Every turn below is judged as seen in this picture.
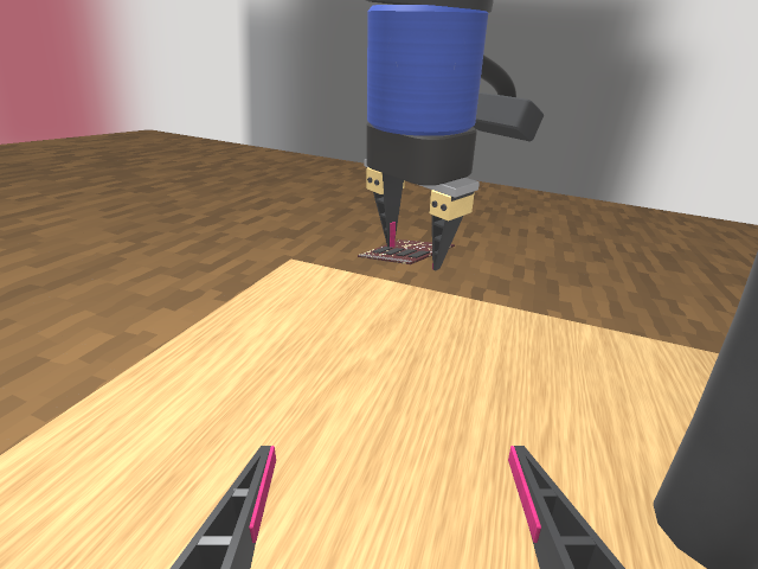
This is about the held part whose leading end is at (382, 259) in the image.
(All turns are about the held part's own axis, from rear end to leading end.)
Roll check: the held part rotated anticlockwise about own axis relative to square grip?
yes

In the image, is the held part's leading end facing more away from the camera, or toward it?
toward

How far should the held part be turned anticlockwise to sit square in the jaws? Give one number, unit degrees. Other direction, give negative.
-16
